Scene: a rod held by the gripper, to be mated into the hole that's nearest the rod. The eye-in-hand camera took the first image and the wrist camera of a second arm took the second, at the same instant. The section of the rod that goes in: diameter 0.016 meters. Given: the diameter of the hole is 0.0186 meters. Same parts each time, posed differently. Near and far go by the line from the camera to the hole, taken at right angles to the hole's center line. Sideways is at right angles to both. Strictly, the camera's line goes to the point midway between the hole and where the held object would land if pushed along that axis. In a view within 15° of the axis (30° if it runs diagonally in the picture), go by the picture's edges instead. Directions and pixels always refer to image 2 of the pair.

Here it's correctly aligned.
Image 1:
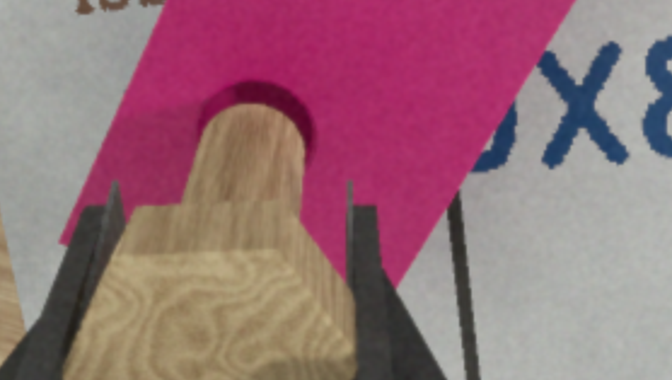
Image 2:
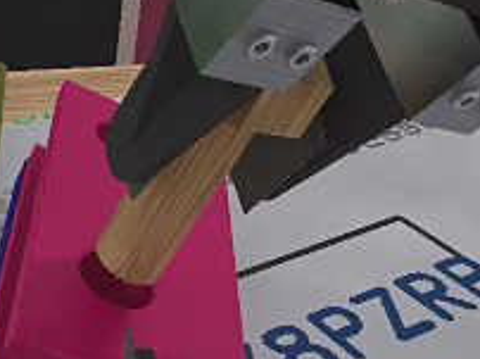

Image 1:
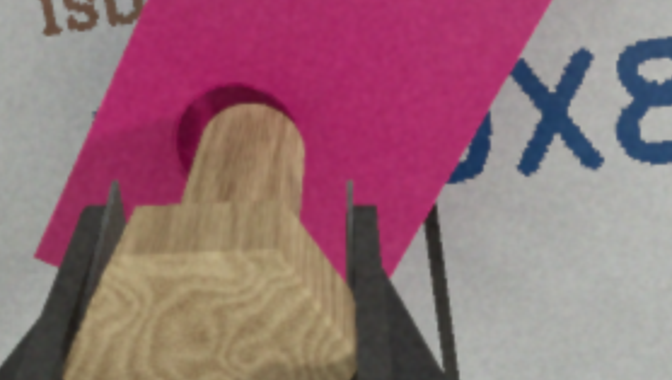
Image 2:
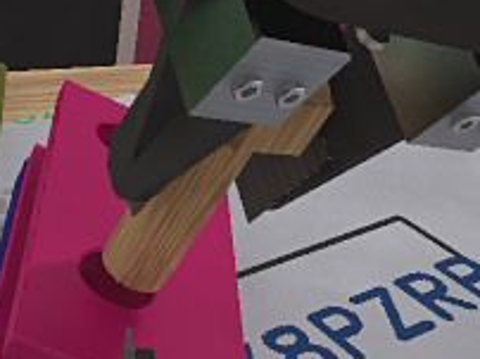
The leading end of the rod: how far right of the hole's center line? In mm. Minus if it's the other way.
+2.0
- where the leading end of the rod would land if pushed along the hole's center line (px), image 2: (126, 278)

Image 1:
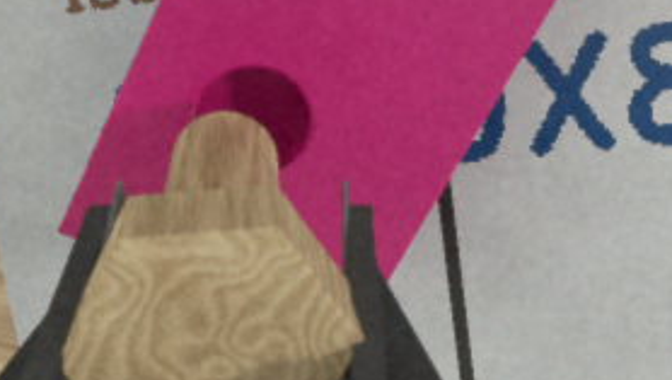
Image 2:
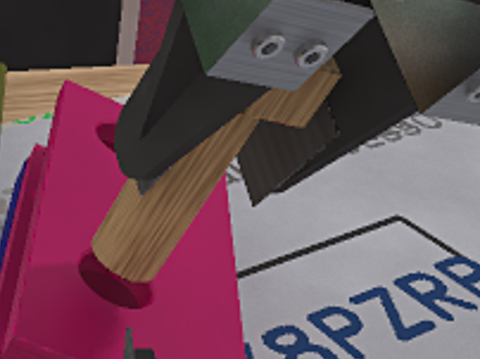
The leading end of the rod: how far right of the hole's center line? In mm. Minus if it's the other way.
-1.1
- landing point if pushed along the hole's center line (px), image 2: (106, 285)

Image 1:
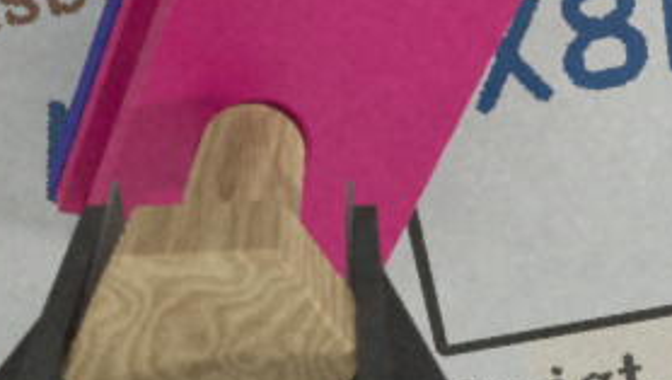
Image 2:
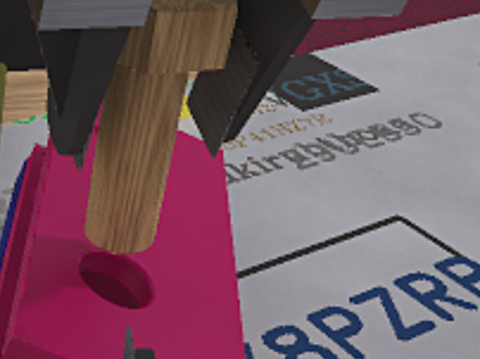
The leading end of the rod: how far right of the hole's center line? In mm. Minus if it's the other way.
-4.6
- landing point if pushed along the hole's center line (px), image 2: (103, 261)

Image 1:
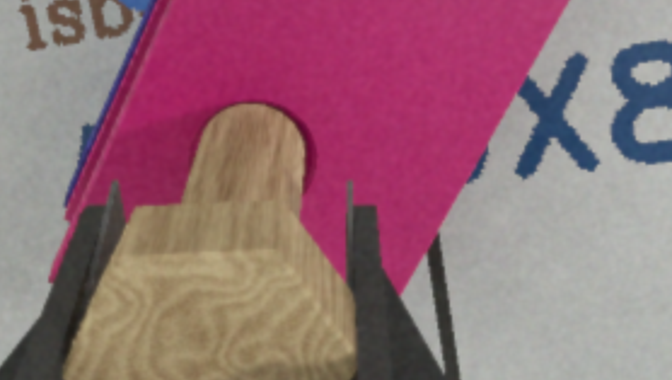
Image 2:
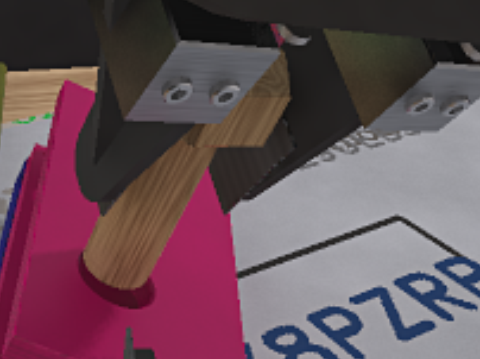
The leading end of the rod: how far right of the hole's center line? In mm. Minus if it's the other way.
-1.7
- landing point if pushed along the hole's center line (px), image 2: (112, 270)
